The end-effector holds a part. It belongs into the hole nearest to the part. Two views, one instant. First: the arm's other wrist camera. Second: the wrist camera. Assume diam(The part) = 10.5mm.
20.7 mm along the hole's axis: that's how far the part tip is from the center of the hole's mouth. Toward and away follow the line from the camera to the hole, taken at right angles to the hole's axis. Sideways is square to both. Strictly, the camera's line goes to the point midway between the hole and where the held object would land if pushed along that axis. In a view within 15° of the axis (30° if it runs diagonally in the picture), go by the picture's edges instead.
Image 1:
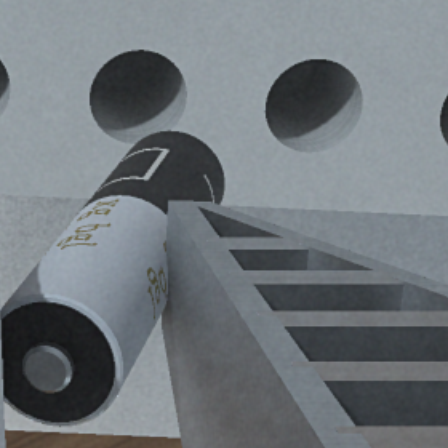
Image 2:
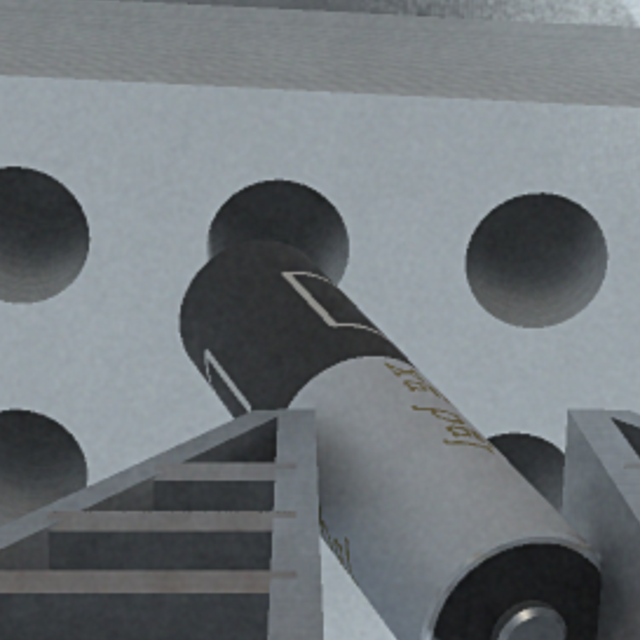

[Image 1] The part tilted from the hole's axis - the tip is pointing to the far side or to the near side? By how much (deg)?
far side, 8°
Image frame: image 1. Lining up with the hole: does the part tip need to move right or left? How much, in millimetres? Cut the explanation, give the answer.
left, 0.4 mm
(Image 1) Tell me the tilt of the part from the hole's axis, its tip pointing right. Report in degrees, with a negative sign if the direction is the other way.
17
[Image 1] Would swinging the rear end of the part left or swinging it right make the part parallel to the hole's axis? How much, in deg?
right, 17°
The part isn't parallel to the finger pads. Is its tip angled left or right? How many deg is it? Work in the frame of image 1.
right, 19°
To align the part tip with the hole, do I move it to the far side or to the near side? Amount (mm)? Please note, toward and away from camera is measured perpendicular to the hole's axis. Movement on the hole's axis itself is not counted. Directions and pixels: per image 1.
near side, 2.9 mm
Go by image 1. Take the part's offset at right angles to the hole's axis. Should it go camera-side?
Yes.
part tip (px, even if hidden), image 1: (172, 180)
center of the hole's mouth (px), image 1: (138, 97)
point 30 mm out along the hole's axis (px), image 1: (170, 188)
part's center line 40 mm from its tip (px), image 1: (65, 341)
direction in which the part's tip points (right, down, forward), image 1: [0.32, -0.35, 0.88]
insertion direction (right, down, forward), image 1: [0.00, -0.38, 0.92]
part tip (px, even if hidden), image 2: (253, 312)
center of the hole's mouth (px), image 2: (277, 248)
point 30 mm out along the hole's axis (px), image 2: (273, 402)
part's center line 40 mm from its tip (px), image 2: (490, 592)
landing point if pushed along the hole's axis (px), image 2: (258, 217)
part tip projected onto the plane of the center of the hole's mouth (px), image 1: (150, 119)
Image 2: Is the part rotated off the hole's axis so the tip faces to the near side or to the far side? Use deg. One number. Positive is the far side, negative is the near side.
0
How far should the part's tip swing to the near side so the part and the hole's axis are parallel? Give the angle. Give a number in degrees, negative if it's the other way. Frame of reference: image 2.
0
